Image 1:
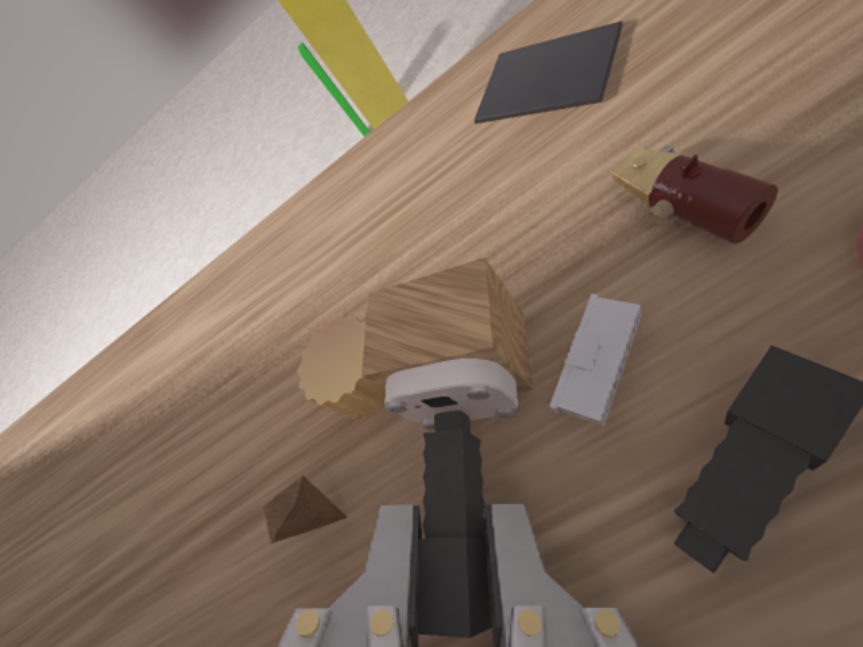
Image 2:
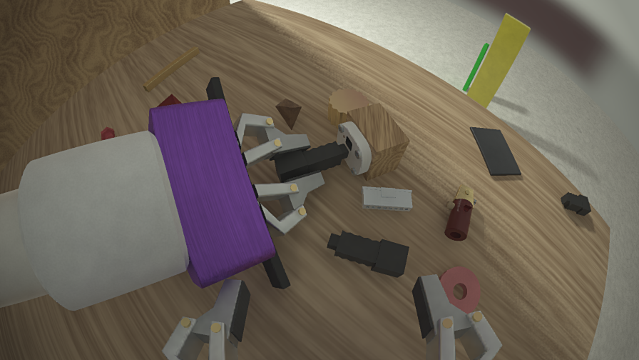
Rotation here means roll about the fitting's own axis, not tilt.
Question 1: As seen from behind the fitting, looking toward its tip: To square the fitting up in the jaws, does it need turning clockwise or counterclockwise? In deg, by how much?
22.4° clockwise
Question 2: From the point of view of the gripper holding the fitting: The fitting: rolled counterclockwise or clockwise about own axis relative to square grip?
counterclockwise
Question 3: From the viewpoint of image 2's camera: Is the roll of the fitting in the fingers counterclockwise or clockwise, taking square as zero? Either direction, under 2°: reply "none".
counterclockwise
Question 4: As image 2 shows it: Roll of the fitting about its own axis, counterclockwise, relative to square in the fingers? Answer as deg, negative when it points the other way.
22.4
